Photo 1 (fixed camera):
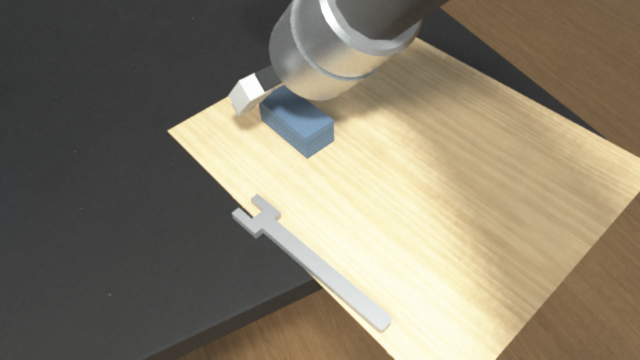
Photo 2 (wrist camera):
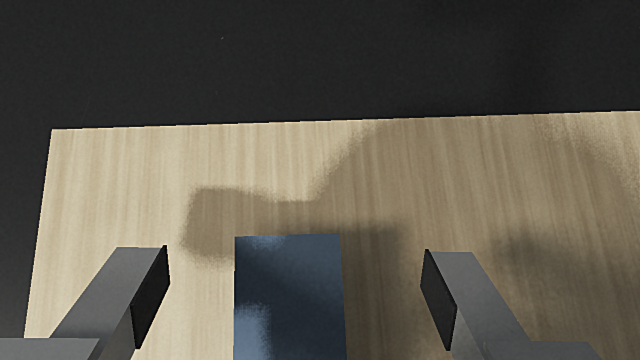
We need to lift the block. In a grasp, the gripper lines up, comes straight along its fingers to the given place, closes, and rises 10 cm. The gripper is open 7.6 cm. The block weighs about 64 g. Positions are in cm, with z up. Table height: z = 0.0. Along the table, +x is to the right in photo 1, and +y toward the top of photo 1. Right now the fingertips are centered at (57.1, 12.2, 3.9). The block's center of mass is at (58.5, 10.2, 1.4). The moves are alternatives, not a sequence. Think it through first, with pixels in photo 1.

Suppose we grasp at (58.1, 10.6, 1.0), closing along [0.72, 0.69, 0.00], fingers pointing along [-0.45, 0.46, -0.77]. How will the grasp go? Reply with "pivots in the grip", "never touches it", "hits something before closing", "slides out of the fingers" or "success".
Open fingertips: (263, 140) and (320, 102)
Their height above the table: 1.0 cm
Way in: clear.
The fingers overlap it by 2.9 cm from their tips.
Width at the pads: 3.5 cm
Once gripped, the pads press on it head-on.
Weight: about 64 g
Center of mass: (295, 120)
The pads can hold that.
Answer: success

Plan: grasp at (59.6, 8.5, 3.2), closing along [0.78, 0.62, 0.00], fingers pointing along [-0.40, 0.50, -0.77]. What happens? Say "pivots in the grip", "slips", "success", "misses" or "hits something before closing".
Open fingertips: (272, 138) and (337, 100)
Their height above the table: 3.2 cm
Way in: clear.
The fingers overlap it by 0.1 cm from their tips.
They meet a corner or a slope.
That's too steep for friction to hold.
Answer: slips

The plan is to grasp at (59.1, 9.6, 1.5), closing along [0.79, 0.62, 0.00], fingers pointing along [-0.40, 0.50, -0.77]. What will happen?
Open fingertips: (269, 142) and (332, 106)
Their height above the table: 1.5 cm
Way in: clear.
The fingers overlap it by 2.3 cm from their tips.
Width at the pads: 3.5 cm
Once gripped, the pads press on it head-on.
Weight: about 64 g
Center of mass: (295, 120)
The pads can hold that.
Answer: It's held firmly, and lifts cleanly.

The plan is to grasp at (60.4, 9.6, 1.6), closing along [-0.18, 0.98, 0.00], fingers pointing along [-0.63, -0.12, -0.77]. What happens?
Open fingertips: (309, 96) and (323, 150)
Their height above the table: 1.6 cm
Way in: clear.
The fingers overlap it by 1.8 cm from their tips.
They meet a corner or a slope.
That's too steep for friction to hold.
Answer: It slips out as the fingers close.

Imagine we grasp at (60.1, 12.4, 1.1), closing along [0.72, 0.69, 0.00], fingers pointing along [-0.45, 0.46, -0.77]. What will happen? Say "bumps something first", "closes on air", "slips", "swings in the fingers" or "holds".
Open fingertips: (284, 126) and (339, 89)
Their height above the table: 1.1 cm
Way in: a finger hits the block at (298, 125).
Answer: bumps something first

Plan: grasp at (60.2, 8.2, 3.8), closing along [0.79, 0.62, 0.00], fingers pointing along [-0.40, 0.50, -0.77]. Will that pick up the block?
Open fingertips: (278, 135) and (344, 98)
Their height above the table: 3.8 cm
Way in: clear.
Between the pads: nothing. They close 0.7 cm short of it.
Answer: No.

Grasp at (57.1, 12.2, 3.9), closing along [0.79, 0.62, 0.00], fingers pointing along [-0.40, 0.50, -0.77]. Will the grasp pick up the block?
Open fingertips: (247, 104) and (311, 70)
Their height above the table: 3.9 cm
Way in: clear.
Between the pads: nothing. They close 0.9 cm short of it.
Answer: No.
